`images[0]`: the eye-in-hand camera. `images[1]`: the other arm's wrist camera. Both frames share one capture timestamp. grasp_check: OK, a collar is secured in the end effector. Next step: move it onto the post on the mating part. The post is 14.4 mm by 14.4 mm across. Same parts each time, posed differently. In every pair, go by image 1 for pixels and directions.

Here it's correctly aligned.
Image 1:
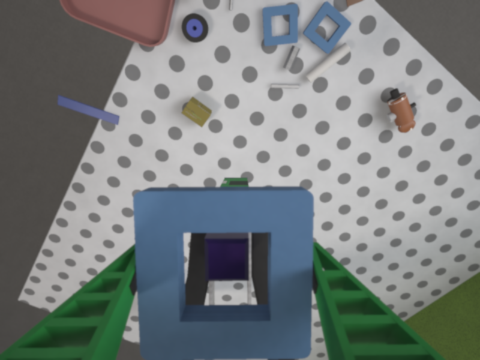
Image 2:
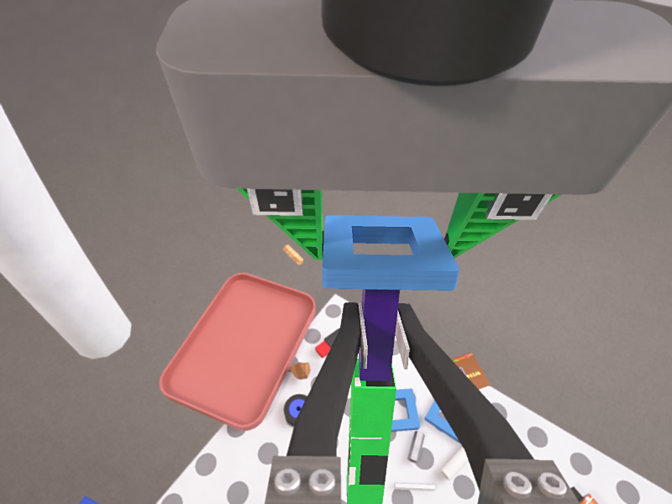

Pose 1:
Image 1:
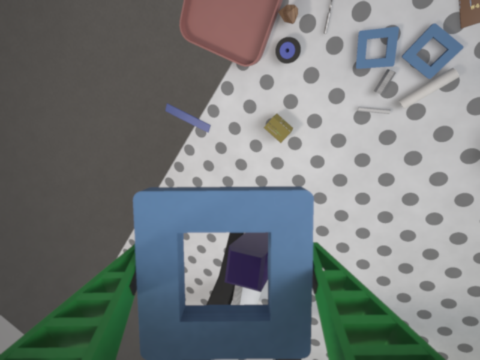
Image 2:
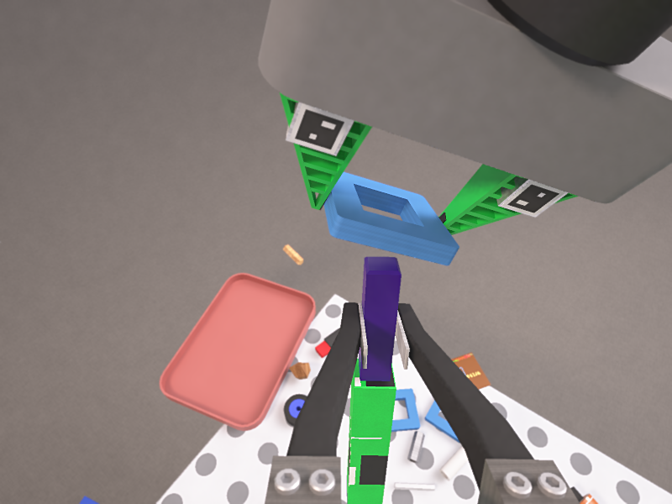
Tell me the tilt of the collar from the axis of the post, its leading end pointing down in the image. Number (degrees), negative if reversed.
-3.9
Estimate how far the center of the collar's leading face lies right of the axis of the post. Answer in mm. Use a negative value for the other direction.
-0.7
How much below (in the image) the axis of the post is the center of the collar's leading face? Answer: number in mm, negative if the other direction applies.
-7.2
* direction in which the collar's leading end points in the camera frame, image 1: [0.00, -0.10, 1.00]

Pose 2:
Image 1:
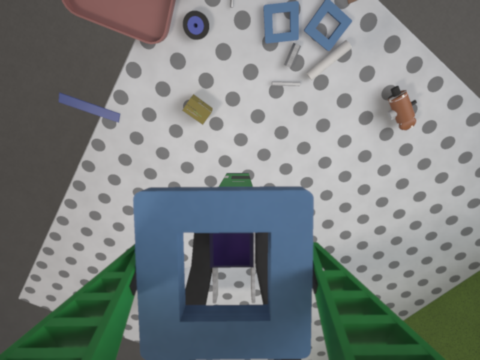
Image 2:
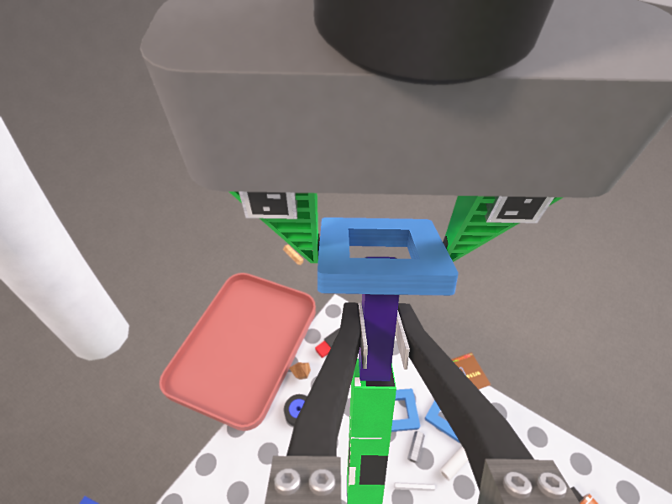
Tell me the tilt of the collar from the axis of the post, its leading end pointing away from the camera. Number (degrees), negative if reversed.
0.0
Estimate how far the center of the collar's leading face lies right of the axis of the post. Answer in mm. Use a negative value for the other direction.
-1.1
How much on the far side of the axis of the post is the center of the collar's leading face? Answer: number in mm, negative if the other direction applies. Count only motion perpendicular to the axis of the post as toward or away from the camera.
4.4
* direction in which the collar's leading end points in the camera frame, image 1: [-0.01, -0.10, 1.00]
